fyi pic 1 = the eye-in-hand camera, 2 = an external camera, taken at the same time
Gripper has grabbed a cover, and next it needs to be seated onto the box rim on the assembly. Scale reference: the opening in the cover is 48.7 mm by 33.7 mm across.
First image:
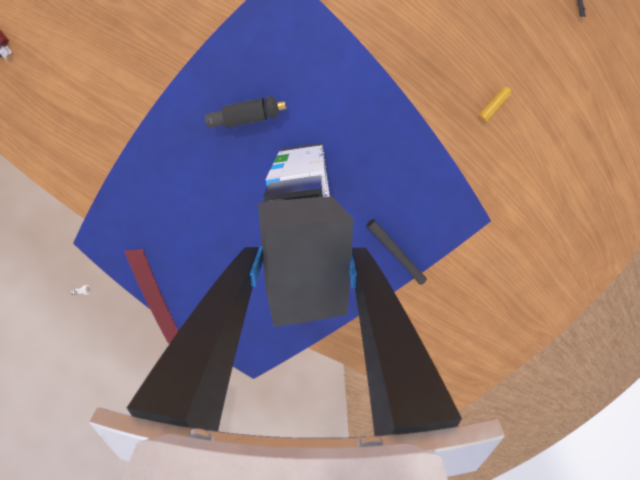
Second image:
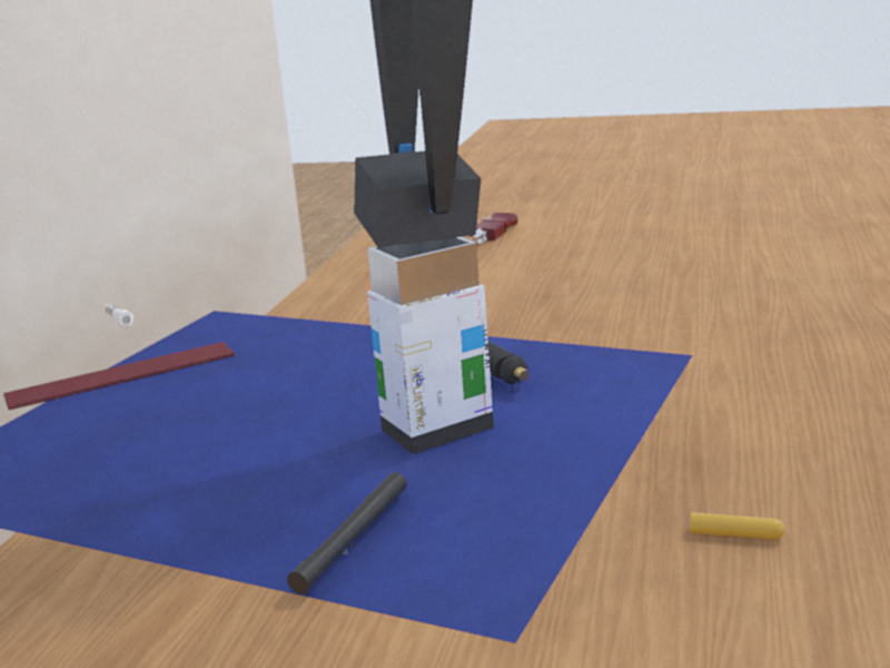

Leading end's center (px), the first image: [297, 245]
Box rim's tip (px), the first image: [299, 230]
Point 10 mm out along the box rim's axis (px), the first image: [298, 239]
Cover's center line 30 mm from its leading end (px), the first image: [309, 274]
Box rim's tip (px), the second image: [421, 245]
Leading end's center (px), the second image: [414, 224]
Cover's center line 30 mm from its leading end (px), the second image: [417, 171]
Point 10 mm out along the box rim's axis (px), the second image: [420, 226]
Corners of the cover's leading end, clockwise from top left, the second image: [353, 213], [448, 203], [475, 235], [377, 247]
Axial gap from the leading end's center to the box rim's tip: 12 mm
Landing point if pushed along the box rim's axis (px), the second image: [416, 246]
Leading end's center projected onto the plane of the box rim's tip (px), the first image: [298, 235]
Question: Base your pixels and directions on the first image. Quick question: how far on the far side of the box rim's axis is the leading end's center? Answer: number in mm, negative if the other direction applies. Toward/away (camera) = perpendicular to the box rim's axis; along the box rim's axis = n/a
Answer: 3
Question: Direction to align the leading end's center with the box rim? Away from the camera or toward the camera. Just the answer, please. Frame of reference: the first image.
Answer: Toward
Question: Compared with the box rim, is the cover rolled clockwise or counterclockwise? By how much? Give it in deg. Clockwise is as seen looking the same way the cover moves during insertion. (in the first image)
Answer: Clockwise, 9°
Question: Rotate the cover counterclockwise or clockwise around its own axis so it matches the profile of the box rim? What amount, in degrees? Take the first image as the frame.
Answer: Counterclockwise, 9°
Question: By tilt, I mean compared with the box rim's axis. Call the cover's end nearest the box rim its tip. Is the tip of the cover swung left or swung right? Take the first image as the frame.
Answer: It's swung left.
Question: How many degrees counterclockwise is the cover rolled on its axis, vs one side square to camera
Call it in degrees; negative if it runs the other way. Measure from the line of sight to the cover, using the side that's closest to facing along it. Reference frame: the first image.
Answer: -19
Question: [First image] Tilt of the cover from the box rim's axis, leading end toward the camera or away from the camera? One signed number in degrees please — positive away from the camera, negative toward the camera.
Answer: 5
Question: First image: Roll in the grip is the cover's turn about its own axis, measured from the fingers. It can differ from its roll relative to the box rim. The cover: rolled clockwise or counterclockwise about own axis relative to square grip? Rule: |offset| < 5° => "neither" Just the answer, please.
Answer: neither
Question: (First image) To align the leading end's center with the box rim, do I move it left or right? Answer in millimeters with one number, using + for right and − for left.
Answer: 0
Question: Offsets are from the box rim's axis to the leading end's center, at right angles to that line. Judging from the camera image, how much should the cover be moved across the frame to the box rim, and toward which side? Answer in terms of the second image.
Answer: 3 mm toward the right
